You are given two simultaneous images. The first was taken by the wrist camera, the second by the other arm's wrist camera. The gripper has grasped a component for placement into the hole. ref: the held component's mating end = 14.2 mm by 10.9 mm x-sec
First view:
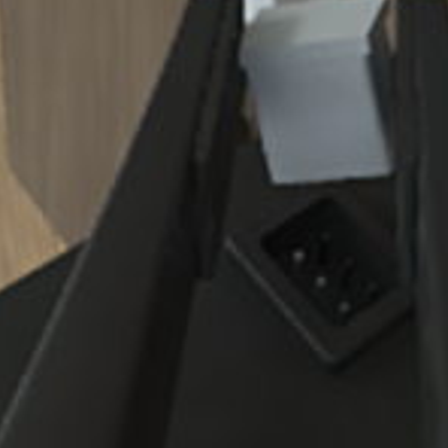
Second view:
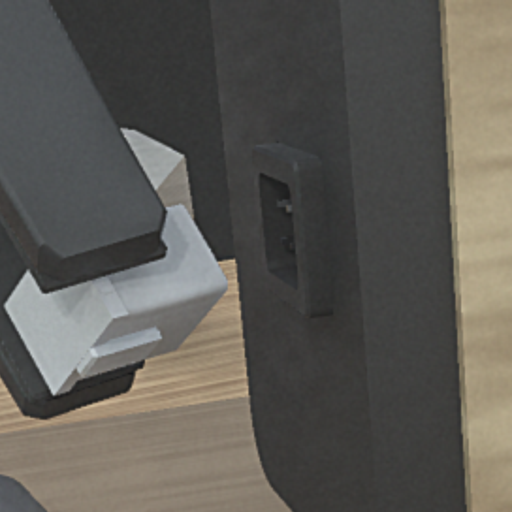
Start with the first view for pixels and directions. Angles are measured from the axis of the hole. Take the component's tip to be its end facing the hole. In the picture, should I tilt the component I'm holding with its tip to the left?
Yes
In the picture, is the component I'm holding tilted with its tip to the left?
No
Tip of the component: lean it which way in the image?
Left
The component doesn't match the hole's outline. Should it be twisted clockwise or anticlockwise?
clockwise
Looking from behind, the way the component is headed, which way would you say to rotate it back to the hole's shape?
Clockwise.
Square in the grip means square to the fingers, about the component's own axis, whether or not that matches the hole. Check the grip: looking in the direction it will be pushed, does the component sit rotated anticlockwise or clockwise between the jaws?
It sits rotated clockwise between the jaws.
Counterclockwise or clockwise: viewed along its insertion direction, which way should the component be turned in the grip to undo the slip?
It should be turned counterclockwise in the grip.
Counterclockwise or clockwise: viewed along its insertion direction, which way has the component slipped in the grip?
It has slipped clockwise in the grip.
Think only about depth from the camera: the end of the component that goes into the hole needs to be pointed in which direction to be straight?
Away from the camera
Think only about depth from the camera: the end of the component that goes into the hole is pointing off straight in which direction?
Toward the camera
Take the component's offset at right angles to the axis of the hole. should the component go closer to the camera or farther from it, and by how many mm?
closer to the camera, 5 mm
